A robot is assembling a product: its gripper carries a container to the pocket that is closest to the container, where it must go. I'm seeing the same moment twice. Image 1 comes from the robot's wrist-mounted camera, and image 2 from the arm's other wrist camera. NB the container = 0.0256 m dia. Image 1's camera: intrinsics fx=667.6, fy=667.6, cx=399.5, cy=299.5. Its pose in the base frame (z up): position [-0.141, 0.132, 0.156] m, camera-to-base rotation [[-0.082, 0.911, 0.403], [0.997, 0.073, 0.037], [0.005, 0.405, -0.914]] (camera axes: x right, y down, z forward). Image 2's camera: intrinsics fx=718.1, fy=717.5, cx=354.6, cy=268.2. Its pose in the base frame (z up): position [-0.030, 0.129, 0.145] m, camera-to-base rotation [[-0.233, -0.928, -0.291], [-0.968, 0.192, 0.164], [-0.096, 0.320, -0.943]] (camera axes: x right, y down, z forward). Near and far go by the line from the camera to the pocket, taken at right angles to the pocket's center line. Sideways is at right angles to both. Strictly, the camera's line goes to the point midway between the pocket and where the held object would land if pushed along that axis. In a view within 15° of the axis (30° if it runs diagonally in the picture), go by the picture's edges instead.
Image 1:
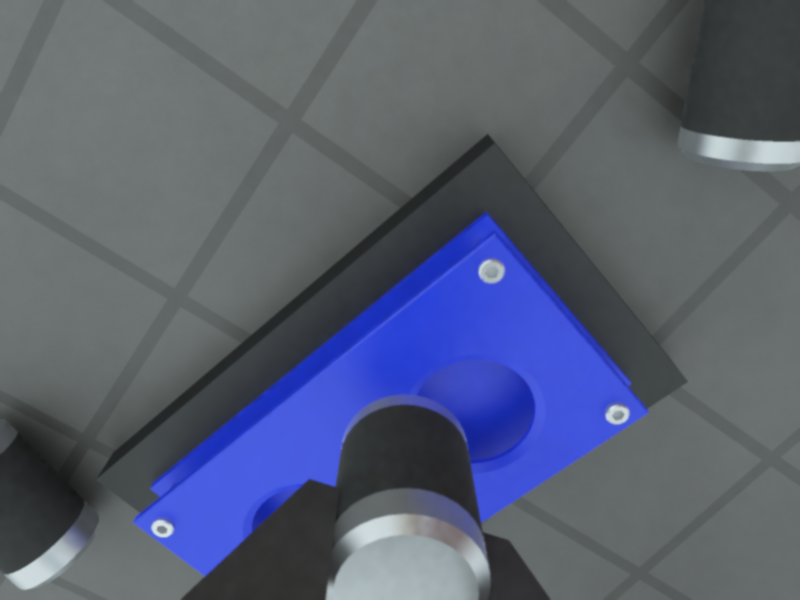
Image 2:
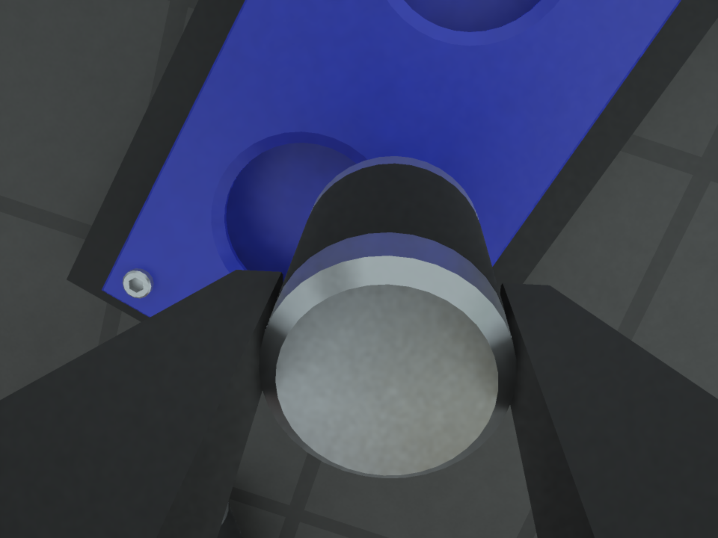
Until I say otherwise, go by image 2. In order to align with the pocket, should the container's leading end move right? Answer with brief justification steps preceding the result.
Leading end at (393, 236), pocket at (302, 226)
Gap along the axis ≈ 14.3 mm
Pushed straight in, it lands at (397, 213)
Its miss has a component of 82.5 px right
Scale that way ≈ 5.88 px/mm
Offset = 82.5 / 5.88 = 14.0 mm
Answer: no
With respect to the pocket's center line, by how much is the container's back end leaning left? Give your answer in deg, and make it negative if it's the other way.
-3
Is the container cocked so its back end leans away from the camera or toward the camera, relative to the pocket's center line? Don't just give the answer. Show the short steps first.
If it were straight, the container would be seen about 16° from end-on
It's seen about 20° from end-on
Its back end leans 20 - 16 = 4° away from the camera, so its leading end points toward the camera
Answer: away
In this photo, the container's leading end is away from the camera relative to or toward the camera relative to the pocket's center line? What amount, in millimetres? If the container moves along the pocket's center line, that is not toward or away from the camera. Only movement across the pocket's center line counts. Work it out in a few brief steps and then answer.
Image 2: leading end at (393, 236), pocket at (302, 226)
Image 1: leading end at (404, 445), pocket at (474, 416)
Let g be the gap along the axis, d the offset away from image 2's camera, and s the offset to the right in image 2
s ≈ 14.0 mm
In image 2 it looks -5.9 mm out along the axis: 0.31 g + 0.93 d - 0.17 s = -5.9
In image 1 it looks 3.3 mm out along the axis: 0.56 g - 0.52 d - 0.64 s = 3.3
Solving: g = 14.0 mm, d = -8.5 mm
Answer: toward, 8.5 mm
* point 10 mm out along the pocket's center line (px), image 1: (479, 442)
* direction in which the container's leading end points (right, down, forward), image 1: [0.00, -0.33, 0.94]
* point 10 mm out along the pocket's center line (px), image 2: (292, 242)
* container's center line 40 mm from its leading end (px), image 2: (386, 378)
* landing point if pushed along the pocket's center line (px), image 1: (403, 407)
